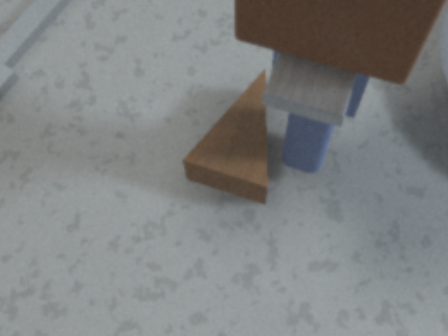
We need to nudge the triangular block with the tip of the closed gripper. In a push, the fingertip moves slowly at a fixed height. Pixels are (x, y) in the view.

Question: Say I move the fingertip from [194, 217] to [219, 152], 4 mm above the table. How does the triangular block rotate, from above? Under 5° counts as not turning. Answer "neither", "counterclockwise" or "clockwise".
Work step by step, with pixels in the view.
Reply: In the view, it goes mostly up.
The center of mass is at [239, 146]. Projected to the push's height, it's at [239, 153].
The push's line passes left of the center of mass.
Pushing up, left of the center of mass, turns it clockwise.
Answer: clockwise
